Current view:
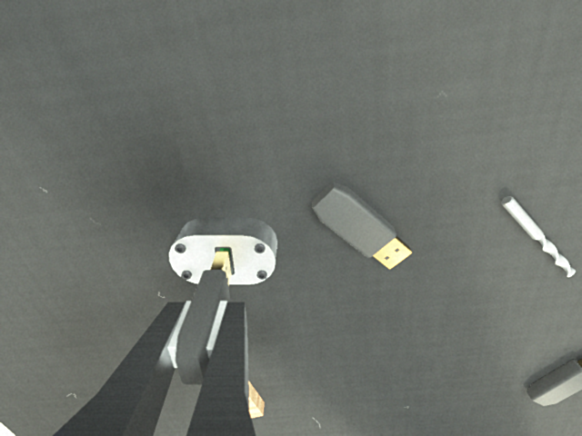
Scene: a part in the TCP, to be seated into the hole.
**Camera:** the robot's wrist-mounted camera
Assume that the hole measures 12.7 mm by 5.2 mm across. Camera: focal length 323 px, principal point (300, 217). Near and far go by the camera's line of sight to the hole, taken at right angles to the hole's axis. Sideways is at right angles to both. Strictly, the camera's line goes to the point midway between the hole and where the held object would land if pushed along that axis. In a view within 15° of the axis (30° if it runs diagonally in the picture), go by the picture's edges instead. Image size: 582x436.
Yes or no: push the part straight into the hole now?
Yes. It's lined up and straight, so slide it straight in.
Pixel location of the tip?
(224, 264)
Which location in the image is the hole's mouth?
(224, 261)
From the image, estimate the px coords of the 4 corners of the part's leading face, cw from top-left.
(216, 251), (228, 251), (231, 276), (220, 276)
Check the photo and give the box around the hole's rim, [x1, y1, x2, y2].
[216, 247, 233, 273]
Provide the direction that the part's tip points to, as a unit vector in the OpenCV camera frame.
[0.00, -0.51, 0.86]
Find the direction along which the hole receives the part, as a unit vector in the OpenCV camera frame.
[0.00, -0.51, 0.86]
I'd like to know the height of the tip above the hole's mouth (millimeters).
2 mm
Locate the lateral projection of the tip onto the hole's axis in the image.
(224, 263)
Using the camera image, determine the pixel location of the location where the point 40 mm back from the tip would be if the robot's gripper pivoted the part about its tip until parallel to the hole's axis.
(194, 356)
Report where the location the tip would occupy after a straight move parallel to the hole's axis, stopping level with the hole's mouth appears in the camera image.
(224, 261)
